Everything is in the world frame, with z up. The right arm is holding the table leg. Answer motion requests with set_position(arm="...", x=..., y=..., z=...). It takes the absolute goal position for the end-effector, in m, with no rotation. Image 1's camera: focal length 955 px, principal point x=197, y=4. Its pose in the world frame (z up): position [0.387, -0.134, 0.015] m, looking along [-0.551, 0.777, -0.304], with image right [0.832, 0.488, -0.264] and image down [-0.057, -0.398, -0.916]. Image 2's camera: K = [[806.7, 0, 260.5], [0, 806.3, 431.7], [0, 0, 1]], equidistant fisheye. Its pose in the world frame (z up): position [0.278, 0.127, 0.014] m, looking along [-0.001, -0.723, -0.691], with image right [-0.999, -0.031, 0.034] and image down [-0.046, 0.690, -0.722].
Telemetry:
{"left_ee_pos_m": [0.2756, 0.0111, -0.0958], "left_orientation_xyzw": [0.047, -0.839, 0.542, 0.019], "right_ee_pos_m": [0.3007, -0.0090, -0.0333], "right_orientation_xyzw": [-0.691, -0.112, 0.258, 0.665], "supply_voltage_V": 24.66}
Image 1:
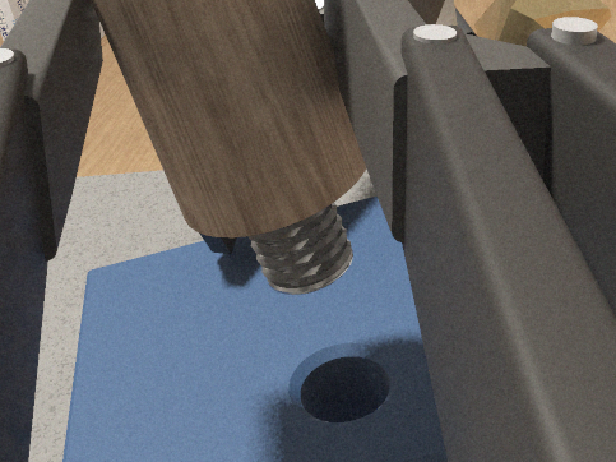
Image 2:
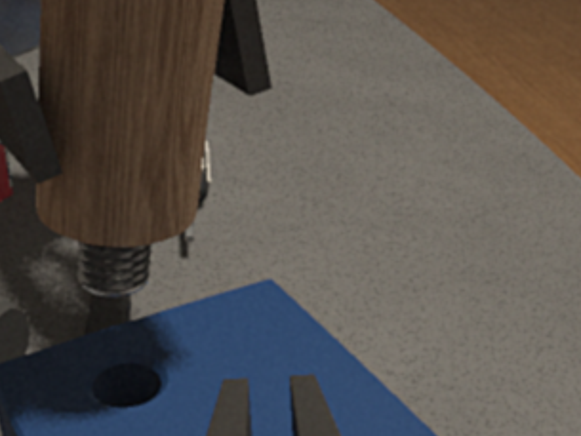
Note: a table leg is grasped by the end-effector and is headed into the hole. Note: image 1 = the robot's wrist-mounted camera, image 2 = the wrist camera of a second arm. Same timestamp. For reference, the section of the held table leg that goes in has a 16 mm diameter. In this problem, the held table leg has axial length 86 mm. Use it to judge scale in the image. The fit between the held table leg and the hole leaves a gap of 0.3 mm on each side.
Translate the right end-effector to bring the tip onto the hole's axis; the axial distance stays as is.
set_position(arm="right", x=0.2994, y=-0.0066, z=-0.0333)
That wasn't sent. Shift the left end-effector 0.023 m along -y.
set_position(arm="left", x=0.2756, y=-0.0119, z=-0.0958)
